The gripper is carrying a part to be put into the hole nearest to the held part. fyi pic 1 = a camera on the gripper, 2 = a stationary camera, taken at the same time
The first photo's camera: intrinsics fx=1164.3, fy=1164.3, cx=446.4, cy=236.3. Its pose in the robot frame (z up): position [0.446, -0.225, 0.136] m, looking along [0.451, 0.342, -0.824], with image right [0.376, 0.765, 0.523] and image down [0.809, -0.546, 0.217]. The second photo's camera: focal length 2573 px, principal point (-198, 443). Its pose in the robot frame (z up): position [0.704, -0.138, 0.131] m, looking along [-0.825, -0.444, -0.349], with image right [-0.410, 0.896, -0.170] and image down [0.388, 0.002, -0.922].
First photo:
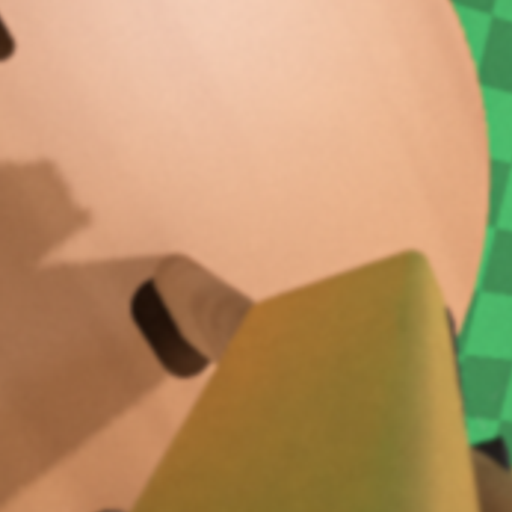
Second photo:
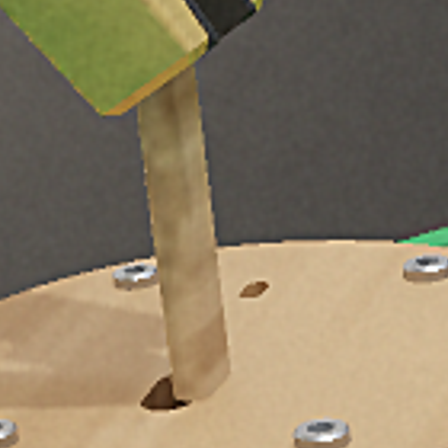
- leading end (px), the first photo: (189, 299)
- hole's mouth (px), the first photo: (174, 328)
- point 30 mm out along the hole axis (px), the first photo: (332, 462)
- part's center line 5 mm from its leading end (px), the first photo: (210, 315)
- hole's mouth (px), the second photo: (175, 391)
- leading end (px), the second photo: (202, 383)
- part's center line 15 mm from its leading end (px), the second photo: (183, 232)
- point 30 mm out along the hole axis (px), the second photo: (135, 82)
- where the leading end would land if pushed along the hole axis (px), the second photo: (202, 385)
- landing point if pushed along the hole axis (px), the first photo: (188, 298)
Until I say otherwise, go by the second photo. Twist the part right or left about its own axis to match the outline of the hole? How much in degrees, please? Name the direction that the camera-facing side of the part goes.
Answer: 3 degrees right
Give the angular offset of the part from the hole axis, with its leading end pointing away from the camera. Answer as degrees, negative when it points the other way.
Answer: 0
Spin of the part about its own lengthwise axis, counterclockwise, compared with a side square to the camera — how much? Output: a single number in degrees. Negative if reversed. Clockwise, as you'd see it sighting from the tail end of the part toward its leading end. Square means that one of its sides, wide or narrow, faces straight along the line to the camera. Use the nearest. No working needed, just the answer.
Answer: -21
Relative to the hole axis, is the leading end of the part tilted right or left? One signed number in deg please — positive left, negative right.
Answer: 0
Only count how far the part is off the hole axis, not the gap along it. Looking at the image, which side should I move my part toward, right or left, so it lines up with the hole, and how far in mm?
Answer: Left, 3 mm
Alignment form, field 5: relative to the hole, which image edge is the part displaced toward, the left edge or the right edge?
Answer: Right edge
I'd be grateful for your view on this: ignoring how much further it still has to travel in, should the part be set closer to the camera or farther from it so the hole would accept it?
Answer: closer
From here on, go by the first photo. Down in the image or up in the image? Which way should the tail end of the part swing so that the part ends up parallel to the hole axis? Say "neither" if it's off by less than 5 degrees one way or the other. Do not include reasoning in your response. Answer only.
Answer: neither
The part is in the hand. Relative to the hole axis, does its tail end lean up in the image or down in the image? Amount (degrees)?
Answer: 0 degrees
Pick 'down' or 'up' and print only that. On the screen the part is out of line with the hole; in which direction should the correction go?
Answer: down
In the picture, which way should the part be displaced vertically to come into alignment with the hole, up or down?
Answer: Down
